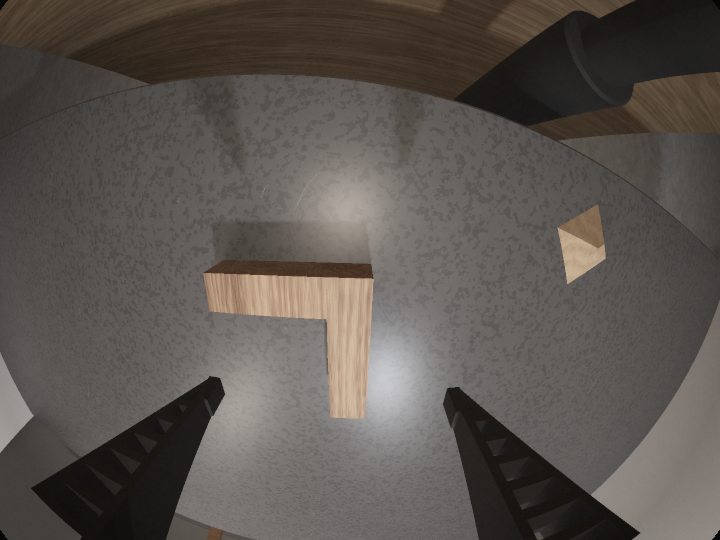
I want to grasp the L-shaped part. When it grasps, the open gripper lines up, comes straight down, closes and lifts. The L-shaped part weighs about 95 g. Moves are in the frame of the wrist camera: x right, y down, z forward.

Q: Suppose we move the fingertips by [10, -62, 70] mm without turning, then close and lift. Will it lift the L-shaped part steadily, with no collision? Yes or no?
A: No

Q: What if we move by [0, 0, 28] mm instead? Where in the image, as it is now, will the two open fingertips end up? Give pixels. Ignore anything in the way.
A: [247, 364] and [428, 371]

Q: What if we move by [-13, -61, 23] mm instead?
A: [216, 245] and [407, 248]

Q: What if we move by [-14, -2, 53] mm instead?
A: [241, 347] and [394, 354]

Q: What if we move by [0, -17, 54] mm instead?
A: [262, 324] and [419, 328]
